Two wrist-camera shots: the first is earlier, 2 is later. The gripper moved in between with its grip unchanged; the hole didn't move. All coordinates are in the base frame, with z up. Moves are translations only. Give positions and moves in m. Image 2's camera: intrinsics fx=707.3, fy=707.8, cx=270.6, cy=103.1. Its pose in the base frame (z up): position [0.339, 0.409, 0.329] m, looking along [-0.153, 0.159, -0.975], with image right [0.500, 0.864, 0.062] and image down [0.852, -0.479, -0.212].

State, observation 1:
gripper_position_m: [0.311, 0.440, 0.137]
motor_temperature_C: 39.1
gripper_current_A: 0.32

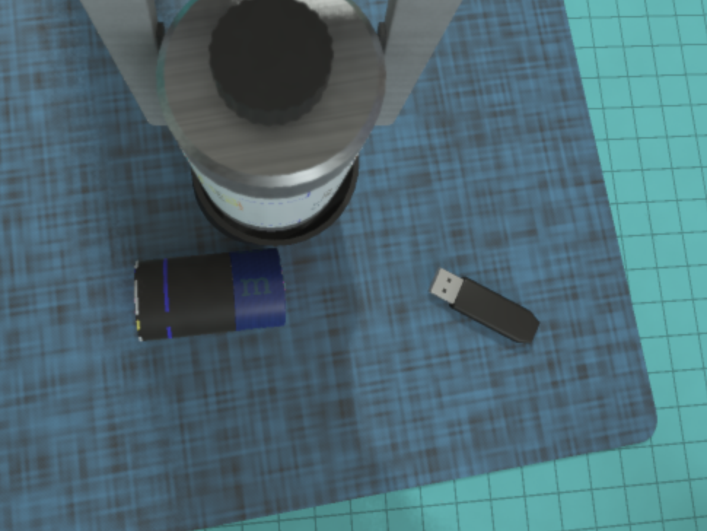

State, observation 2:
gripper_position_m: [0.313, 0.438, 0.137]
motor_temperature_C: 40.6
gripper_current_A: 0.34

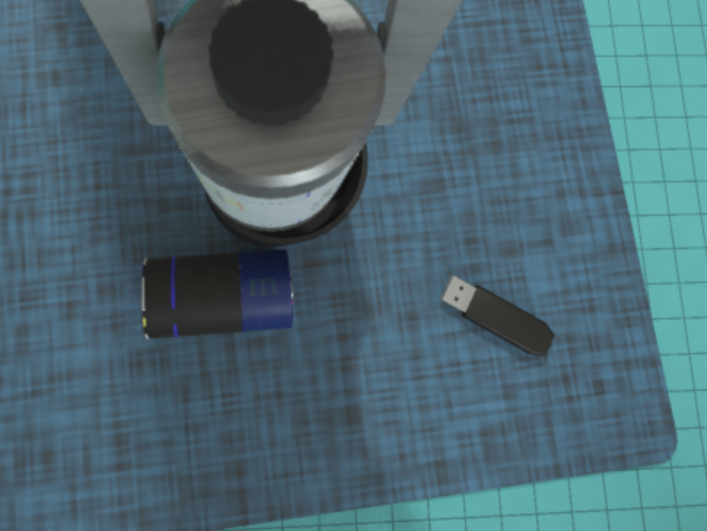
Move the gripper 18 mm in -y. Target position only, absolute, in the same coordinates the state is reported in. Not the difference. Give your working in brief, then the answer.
Now at [0.313, 0.438, 0.137]
Move by [0.000, -0.018, 0.000]
x: 0.313 + 0.000 = 0.313
y: 0.438 - 0.018 = 0.420
z: 0.137 + 0.000 = 0.137
Answer: [0.313, 0.420, 0.137]
